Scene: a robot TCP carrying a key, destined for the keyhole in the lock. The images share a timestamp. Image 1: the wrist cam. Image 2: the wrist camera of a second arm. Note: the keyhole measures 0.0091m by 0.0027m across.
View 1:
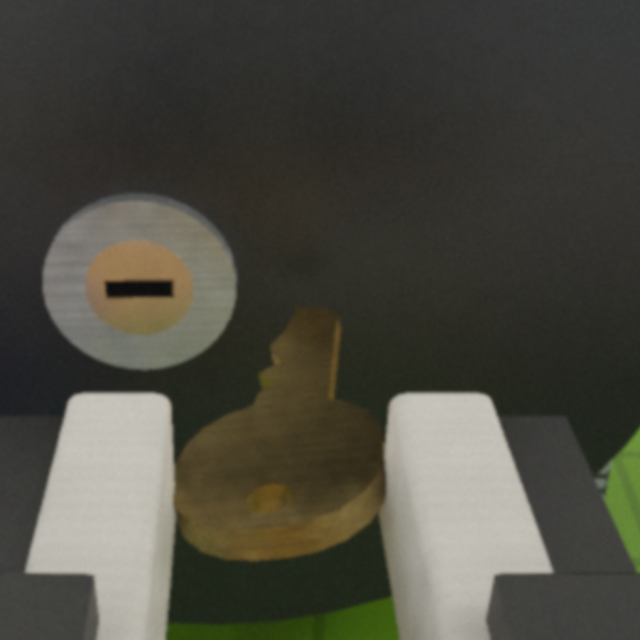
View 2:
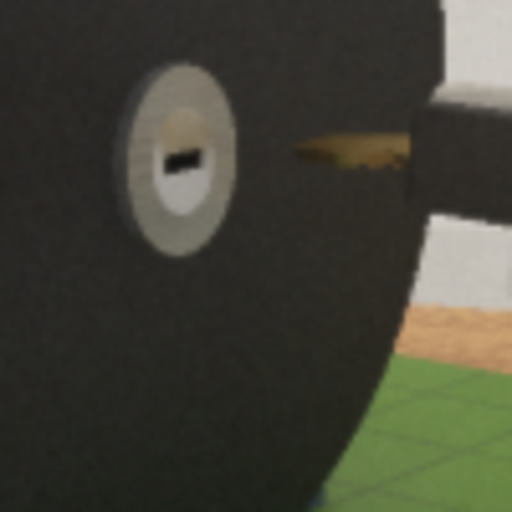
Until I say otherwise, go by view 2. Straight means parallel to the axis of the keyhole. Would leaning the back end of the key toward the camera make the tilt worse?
Yes

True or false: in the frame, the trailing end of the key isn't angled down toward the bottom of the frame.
True

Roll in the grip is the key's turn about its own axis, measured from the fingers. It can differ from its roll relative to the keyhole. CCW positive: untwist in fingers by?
-13°

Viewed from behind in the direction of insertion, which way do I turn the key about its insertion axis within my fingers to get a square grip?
Clockwise

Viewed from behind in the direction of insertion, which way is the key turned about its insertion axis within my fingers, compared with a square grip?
Anticlockwise

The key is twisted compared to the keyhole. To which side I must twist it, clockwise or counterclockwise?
Clockwise

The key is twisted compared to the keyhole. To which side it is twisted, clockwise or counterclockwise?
Counterclockwise

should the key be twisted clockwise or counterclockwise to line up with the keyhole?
clockwise

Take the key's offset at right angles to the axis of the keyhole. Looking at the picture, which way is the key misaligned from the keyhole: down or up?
Up

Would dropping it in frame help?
Yes

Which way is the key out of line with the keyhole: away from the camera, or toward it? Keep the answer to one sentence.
It is out of line away from the camera.
